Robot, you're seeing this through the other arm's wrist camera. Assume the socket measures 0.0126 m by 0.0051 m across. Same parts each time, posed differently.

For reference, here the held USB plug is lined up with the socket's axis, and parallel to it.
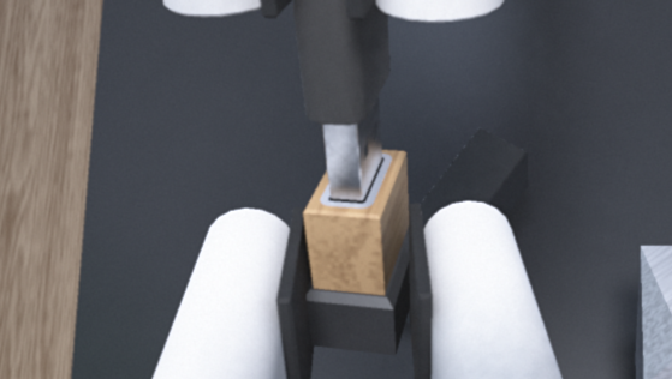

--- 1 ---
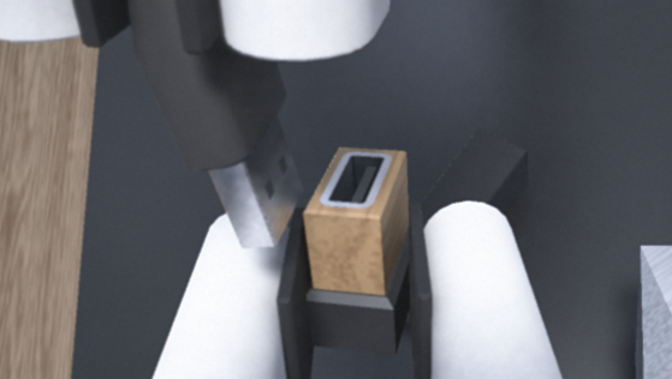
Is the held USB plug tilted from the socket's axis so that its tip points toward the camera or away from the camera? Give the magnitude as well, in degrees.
Toward, 2 deg
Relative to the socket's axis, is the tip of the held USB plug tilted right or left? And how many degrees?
Right, 10 deg
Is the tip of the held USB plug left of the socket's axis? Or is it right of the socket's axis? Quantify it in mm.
Left, 11.2 mm
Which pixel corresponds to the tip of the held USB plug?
(274,219)
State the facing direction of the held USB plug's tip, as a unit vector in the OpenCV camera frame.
[0.23, 0.76, 0.61]

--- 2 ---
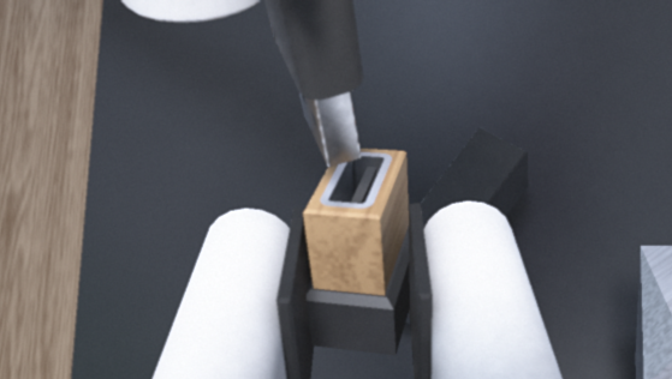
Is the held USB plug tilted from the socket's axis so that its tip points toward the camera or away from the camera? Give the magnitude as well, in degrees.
Away, 12 deg
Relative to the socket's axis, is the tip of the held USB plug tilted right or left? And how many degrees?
Right, 4 deg
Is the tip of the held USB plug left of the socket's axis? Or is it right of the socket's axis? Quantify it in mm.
Left, 2.9 mm
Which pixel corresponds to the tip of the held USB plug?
(331,136)
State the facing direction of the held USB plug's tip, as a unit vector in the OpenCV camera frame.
[0.10, 0.63, 0.77]

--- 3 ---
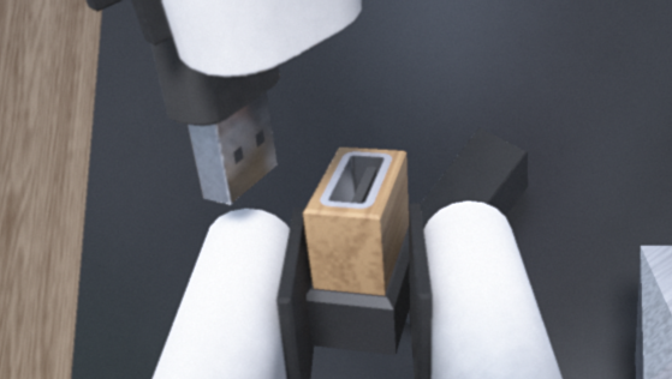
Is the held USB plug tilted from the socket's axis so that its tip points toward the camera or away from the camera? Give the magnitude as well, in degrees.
Toward, 2 deg
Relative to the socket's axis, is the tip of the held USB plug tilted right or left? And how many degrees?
Left, 1 deg
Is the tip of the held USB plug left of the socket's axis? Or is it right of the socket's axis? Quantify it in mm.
Left, 15.8 mm
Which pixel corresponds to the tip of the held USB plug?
(241,182)
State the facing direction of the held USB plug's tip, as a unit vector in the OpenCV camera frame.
[0.04, 0.80, 0.60]

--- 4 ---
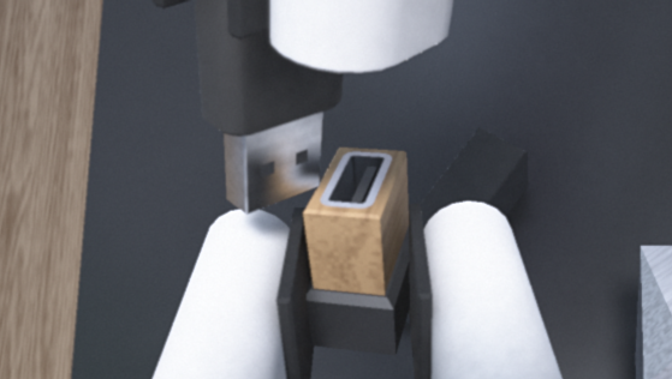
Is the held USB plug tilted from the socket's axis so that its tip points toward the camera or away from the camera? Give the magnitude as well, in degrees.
Away, 2 deg
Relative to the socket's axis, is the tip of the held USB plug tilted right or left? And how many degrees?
Left, 8 deg
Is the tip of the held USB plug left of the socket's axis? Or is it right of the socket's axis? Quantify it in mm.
Left, 11.4 mm
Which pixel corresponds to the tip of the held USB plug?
(274,193)
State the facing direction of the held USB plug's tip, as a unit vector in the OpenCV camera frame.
[-0.10, 0.76, 0.64]

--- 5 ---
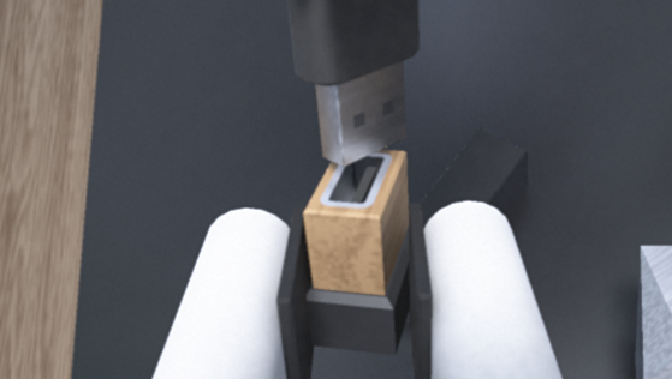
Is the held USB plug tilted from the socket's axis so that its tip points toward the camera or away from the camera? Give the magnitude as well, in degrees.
Toward, 2 deg
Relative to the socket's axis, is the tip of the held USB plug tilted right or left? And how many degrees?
0 deg
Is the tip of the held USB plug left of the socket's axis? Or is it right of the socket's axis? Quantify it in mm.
Right, 1.4 mm
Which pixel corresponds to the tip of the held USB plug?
(365,148)
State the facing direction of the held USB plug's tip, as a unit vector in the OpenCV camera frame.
[0.05, 0.80, 0.60]

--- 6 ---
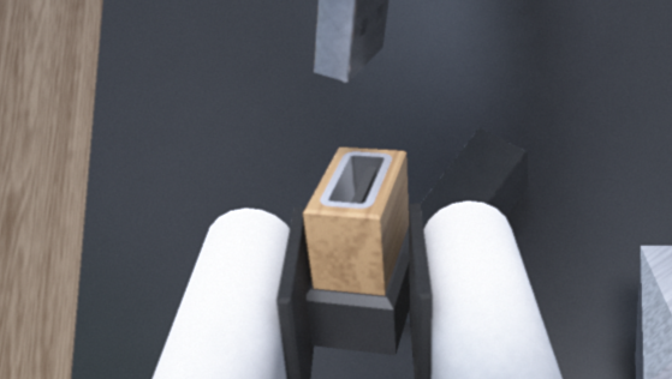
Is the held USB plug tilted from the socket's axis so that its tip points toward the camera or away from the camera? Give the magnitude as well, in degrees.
Away, 3 deg
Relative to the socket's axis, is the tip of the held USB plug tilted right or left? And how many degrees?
Left, 10 deg
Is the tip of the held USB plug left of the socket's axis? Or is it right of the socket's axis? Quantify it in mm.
Right, 0.2 mm
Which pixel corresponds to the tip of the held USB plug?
(349,60)
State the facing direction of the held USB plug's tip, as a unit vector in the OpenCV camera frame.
[-0.12, 0.75, 0.66]

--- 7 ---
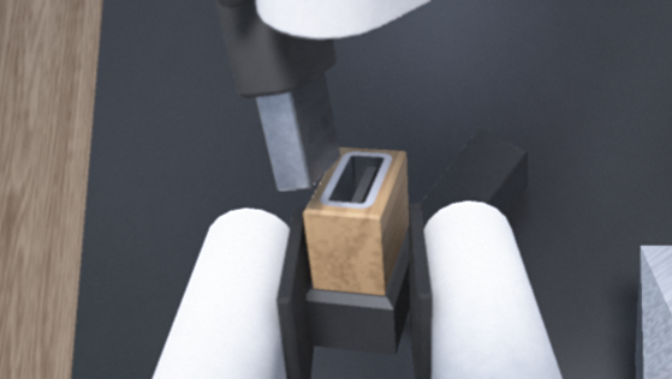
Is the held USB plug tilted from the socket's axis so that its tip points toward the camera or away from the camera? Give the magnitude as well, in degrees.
Toward, 12 deg
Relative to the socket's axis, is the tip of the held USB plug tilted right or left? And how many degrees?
Right, 5 deg
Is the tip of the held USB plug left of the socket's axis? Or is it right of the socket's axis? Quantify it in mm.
Left, 6.1 mm
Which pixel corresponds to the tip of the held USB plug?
(310,173)
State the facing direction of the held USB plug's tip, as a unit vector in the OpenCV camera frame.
[0.16, 0.88, 0.45]
